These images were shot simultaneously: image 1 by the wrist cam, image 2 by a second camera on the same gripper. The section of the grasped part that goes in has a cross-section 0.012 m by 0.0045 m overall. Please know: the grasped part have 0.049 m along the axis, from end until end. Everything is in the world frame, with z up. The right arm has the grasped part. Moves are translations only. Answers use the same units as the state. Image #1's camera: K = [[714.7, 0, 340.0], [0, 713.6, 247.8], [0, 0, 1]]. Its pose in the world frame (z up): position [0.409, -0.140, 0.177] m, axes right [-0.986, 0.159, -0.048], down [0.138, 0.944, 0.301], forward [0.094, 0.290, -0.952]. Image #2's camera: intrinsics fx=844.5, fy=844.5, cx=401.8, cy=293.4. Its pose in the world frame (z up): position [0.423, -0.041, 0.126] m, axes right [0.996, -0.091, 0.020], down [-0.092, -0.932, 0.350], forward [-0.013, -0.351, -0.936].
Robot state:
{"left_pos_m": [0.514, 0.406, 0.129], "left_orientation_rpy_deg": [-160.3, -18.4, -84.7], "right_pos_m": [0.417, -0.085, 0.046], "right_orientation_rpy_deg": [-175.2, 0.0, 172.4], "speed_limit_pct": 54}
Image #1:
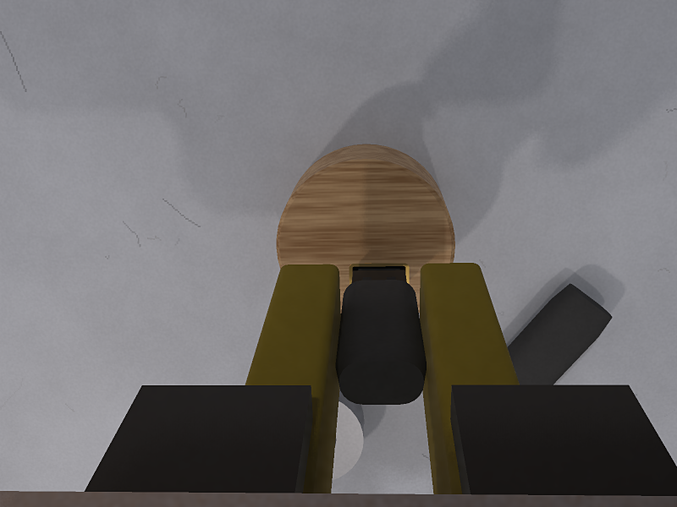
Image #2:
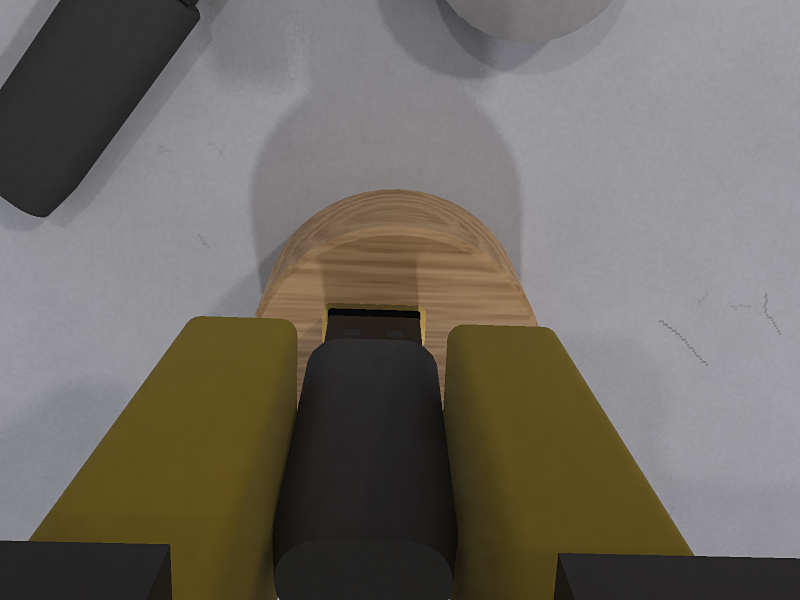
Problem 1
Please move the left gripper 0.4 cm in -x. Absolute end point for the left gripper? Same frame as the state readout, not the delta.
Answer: [0.510, 0.406, 0.129]
